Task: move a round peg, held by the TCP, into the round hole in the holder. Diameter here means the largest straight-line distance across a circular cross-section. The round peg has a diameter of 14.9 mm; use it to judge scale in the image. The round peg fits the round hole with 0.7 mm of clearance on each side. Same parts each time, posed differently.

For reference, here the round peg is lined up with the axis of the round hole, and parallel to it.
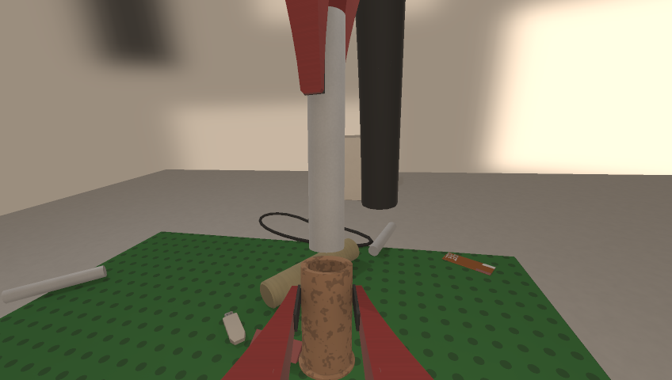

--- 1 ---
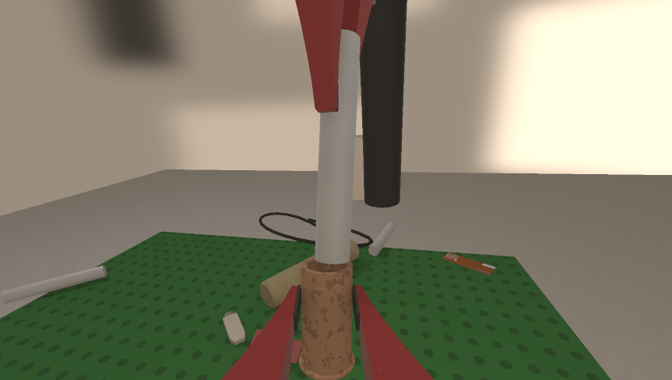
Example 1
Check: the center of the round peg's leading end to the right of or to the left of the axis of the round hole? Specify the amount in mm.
2.4 mm right
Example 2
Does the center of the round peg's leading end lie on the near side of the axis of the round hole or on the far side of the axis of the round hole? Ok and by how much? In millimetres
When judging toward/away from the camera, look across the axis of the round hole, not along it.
0.1 mm to the far side
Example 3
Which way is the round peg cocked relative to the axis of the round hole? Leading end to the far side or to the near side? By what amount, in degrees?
3.4° to the near side
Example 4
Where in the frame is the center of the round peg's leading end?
(332, 258)
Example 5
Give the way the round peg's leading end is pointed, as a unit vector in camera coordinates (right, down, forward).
[-0.04, 1.00, 0.08]

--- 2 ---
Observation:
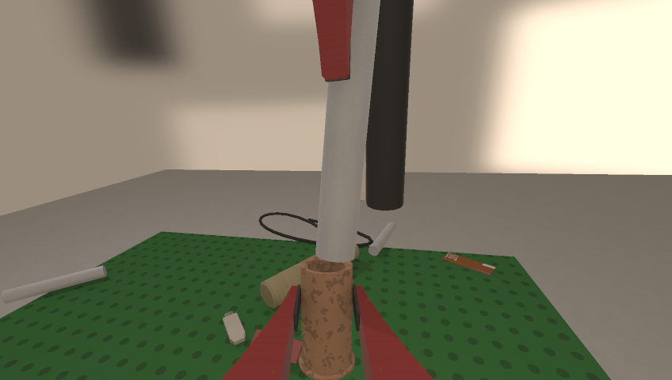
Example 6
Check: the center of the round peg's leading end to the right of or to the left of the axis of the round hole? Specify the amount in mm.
3.4 mm right
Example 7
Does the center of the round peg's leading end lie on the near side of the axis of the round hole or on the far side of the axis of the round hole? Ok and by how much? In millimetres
12.1 mm to the near side
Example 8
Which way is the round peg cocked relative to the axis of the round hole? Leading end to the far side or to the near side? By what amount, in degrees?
2.1° to the far side
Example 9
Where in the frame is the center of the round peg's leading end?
(335, 254)
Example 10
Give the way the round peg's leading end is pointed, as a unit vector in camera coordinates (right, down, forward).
[-0.08, 0.98, 0.18]

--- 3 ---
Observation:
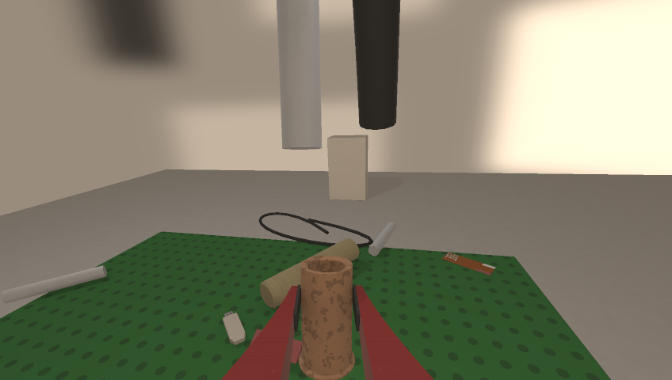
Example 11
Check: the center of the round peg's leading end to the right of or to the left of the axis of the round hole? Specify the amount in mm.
9.4 mm left
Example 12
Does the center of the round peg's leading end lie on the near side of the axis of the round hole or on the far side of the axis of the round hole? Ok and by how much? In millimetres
6.6 mm to the near side
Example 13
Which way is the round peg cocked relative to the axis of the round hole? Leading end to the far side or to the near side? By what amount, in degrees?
0.1° to the far side
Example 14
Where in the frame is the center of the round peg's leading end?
(302, 148)
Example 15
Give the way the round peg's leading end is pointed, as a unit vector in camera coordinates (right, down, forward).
[0.02, 0.99, 0.14]

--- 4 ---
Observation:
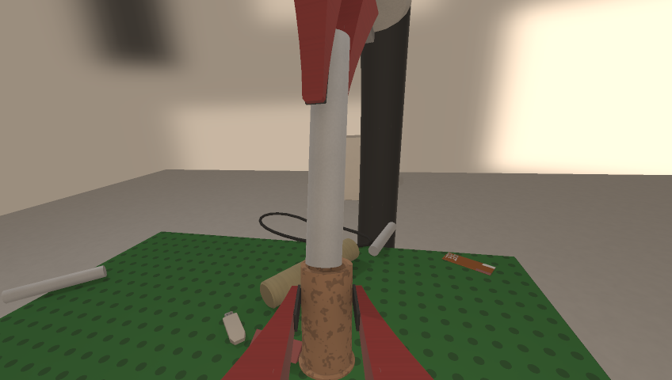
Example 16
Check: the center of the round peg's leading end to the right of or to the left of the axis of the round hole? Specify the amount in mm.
1.2 mm left
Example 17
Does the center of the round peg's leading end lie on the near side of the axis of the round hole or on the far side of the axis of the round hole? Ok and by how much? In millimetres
4.8 mm to the near side
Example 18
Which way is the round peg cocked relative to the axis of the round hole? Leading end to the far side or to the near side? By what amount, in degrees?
6.1° to the near side
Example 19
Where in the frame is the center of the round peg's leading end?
(323, 263)
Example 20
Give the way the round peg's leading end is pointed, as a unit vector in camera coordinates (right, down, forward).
[-0.03, 1.00, 0.03]

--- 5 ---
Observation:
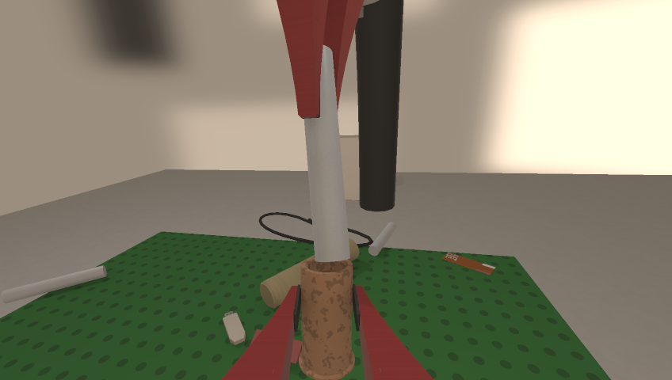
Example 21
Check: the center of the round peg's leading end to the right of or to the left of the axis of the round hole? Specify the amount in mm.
2.6 mm right
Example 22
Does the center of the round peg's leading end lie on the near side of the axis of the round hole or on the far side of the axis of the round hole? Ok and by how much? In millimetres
0.9 mm to the near side
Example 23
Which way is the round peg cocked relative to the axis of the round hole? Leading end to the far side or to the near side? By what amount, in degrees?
11.4° to the near side
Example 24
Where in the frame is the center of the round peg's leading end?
(332, 258)
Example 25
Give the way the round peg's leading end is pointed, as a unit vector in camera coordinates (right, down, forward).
[0.08, 0.99, -0.06]

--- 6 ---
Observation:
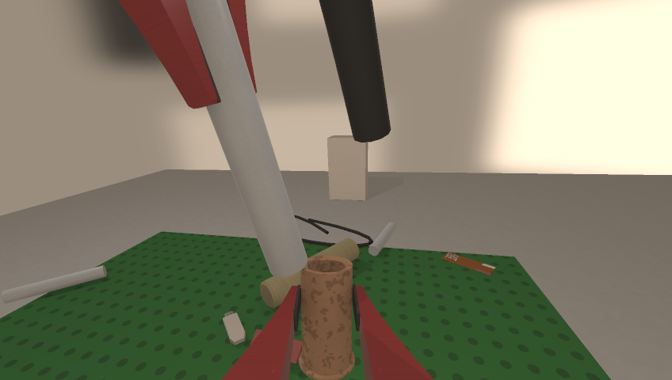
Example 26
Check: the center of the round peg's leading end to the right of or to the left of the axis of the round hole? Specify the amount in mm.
15.3 mm left
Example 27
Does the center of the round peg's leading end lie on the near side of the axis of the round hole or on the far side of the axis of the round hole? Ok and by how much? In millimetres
10.5 mm to the near side
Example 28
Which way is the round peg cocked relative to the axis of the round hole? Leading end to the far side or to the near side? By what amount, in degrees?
14.4° to the far side
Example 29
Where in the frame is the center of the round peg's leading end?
(288, 264)
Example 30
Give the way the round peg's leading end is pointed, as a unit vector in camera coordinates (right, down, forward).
[0.23, 0.89, 0.39]

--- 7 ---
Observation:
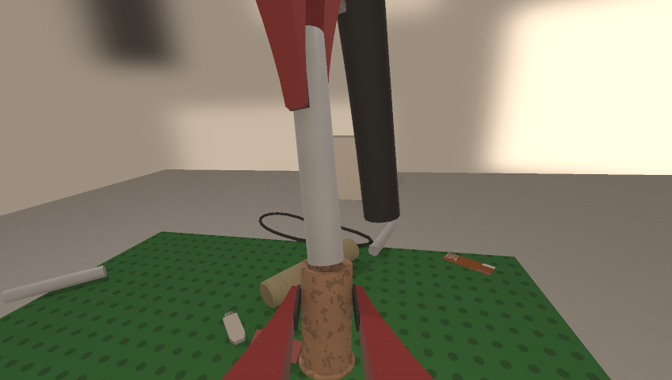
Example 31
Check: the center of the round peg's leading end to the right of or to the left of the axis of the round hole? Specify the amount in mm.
0.3 mm left
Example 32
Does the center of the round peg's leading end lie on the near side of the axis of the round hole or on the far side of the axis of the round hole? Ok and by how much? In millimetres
3.2 mm to the near side
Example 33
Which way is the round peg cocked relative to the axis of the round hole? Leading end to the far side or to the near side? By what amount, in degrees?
4.0° to the near side
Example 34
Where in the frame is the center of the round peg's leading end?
(325, 260)
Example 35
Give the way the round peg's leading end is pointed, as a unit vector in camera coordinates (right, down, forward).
[0.09, 0.99, 0.07]
